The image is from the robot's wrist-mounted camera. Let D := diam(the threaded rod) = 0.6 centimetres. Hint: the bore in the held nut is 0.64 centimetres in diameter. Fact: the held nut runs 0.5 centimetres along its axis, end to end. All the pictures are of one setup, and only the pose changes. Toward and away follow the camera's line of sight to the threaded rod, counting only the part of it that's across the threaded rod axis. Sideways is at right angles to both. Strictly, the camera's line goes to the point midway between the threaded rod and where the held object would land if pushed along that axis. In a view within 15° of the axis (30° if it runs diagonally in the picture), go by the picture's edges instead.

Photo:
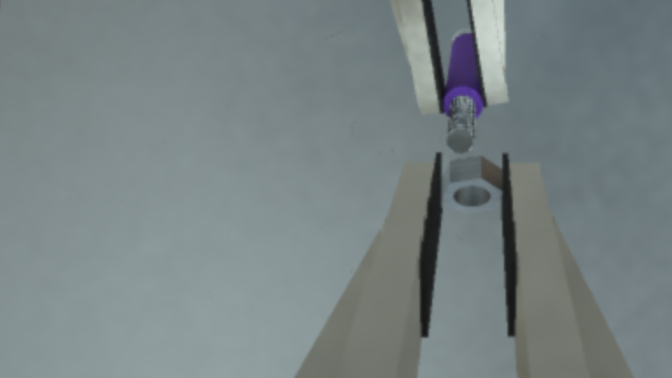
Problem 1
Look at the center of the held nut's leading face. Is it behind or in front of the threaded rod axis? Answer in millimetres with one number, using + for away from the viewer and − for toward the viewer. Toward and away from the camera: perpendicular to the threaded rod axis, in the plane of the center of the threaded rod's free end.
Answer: -3.8
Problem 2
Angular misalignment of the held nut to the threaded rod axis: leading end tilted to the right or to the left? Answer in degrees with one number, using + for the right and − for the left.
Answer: -2.2
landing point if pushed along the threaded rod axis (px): x=473, y=124
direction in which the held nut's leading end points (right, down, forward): [-0.03, -0.75, 0.66]

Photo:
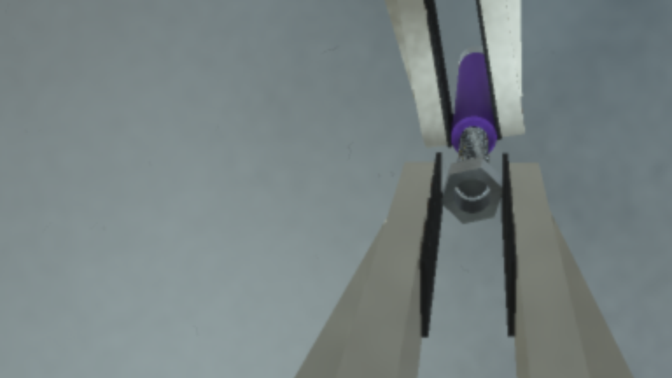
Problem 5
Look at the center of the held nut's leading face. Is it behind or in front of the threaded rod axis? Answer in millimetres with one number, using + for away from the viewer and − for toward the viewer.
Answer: 0.0
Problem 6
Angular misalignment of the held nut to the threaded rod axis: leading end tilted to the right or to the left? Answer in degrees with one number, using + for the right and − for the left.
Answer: 0.0
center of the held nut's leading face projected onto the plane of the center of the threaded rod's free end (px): x=472, y=183
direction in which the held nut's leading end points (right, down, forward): [-0.03, -0.31, 0.95]

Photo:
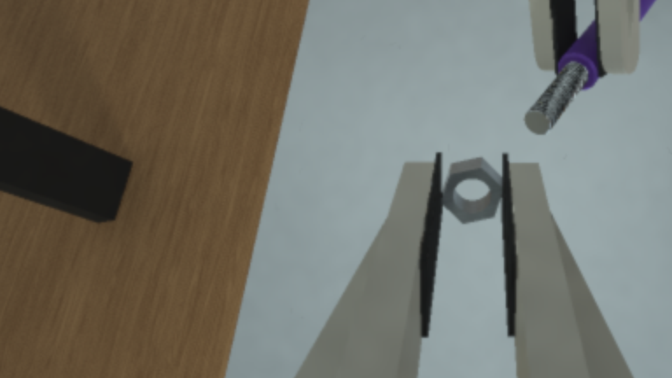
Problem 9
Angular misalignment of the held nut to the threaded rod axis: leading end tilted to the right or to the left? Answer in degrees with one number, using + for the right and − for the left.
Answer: -15.0
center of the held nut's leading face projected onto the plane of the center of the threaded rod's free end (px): x=525, y=119
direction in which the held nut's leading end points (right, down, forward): [-0.03, -0.31, 0.95]

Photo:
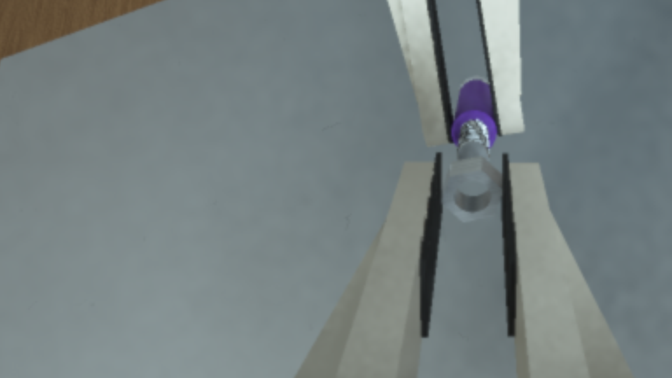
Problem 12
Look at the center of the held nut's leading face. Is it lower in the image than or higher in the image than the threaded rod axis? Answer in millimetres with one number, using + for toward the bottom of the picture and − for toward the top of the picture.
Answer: 4.0
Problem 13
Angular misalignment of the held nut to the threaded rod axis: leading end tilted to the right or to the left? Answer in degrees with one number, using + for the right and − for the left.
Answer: 0.8
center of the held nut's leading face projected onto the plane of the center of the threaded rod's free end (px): x=473, y=178
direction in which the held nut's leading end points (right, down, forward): [-0.02, -0.44, 0.90]

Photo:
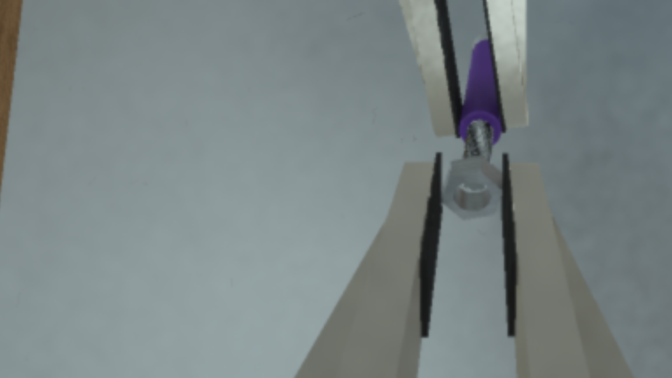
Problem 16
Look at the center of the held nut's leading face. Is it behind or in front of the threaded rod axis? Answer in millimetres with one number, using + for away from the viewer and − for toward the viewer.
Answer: -6.1
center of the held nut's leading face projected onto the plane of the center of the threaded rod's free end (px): x=476, y=150
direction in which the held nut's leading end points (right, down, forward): [0.02, -0.53, 0.85]

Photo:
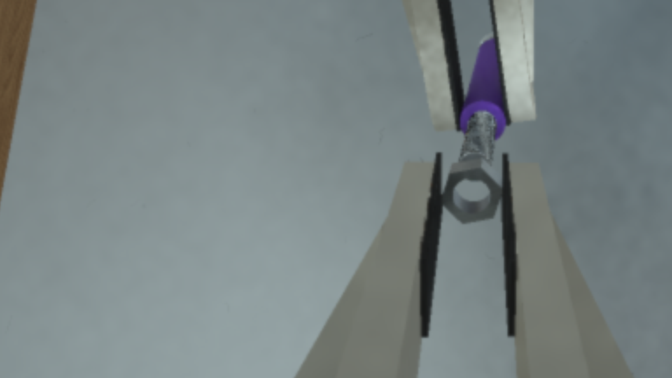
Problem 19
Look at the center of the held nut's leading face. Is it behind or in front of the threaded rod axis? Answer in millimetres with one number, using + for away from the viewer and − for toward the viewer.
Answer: 3.2
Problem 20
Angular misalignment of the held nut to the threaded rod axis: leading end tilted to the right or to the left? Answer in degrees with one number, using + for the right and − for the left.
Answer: -0.3
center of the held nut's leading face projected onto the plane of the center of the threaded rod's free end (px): x=473, y=183
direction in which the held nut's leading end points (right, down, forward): [0.02, -0.27, 0.96]

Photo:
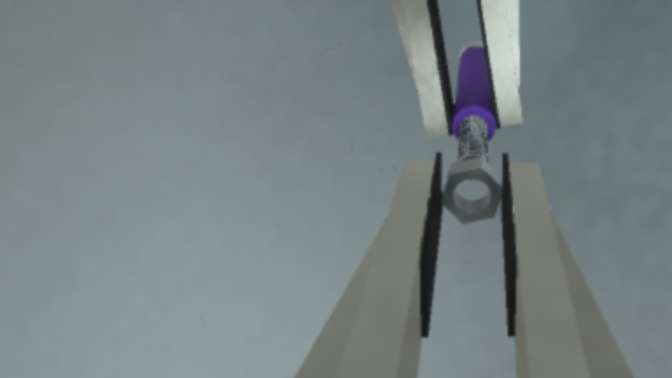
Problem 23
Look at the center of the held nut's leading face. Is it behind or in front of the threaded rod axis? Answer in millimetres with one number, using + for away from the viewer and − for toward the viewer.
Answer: -0.2
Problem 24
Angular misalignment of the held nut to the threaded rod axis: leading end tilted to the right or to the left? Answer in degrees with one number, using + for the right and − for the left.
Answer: 0.1
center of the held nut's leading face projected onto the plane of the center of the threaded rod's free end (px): x=473, y=167
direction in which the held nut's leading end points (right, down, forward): [-0.03, -0.31, 0.95]

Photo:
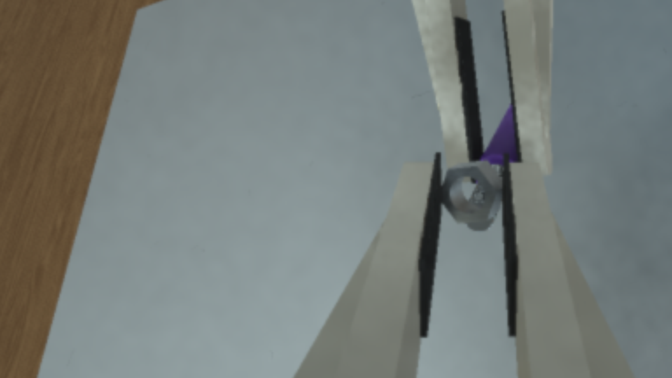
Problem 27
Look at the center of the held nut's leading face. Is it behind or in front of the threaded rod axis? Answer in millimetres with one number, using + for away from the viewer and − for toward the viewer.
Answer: -5.8
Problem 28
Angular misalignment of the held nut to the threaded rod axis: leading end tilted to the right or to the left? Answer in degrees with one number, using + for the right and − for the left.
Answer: 13.5
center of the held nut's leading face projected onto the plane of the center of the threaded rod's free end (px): x=479, y=185
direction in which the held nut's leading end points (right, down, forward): [0.34, -0.13, 0.93]
